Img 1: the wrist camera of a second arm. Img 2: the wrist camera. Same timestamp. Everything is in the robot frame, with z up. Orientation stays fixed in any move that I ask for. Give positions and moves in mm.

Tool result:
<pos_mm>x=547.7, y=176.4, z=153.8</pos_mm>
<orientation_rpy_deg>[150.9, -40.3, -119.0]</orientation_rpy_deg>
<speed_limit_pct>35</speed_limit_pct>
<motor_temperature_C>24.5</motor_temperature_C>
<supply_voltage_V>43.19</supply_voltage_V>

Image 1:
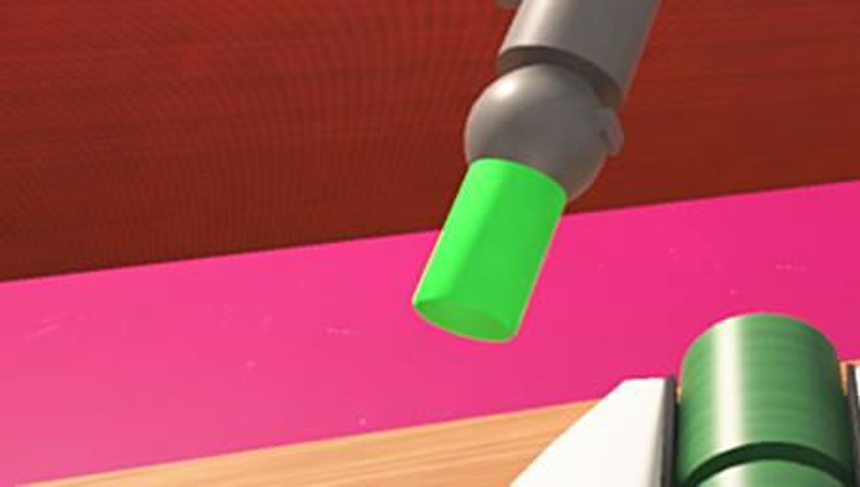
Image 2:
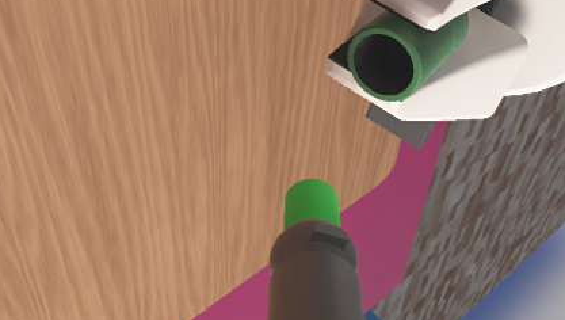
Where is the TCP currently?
x=547.7, y=176.4, z=153.8
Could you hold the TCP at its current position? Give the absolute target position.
x=547.7, y=176.4, z=153.8
